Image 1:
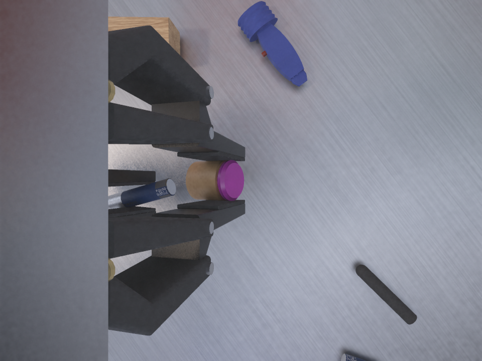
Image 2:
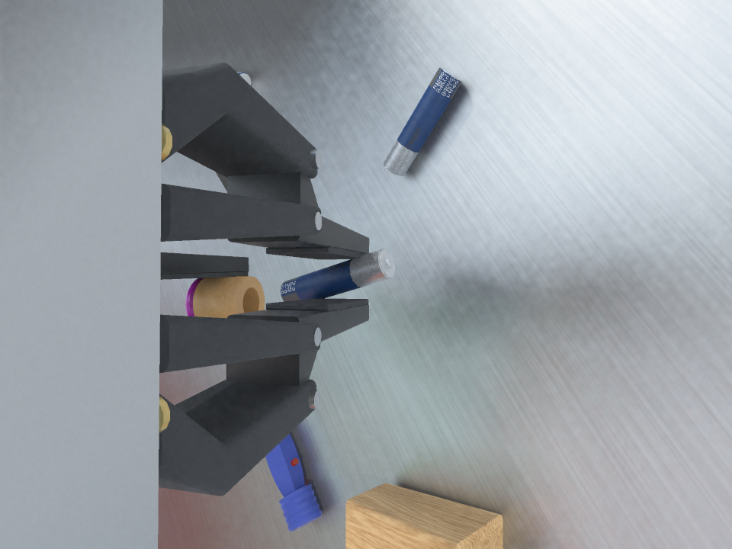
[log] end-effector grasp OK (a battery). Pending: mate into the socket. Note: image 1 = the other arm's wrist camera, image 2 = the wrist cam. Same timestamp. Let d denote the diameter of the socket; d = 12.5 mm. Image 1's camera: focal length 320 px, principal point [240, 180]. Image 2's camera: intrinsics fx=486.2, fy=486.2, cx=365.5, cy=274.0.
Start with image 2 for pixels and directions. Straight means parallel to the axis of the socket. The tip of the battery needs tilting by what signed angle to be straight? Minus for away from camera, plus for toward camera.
+14°
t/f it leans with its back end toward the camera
true
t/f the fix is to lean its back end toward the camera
false
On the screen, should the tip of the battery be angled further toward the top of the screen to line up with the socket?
Yes
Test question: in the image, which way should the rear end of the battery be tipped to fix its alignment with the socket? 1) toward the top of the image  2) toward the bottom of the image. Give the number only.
2
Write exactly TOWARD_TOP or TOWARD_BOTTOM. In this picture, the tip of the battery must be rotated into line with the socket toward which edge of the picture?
TOWARD_TOP
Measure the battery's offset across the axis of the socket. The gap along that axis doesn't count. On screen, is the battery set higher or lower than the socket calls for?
higher
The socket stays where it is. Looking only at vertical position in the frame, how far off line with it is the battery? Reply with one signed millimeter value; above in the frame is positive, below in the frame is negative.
+3.4 mm
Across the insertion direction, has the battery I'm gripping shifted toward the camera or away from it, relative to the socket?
It has shifted toward the camera.
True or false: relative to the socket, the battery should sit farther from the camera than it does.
True
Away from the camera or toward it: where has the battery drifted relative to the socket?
Toward it
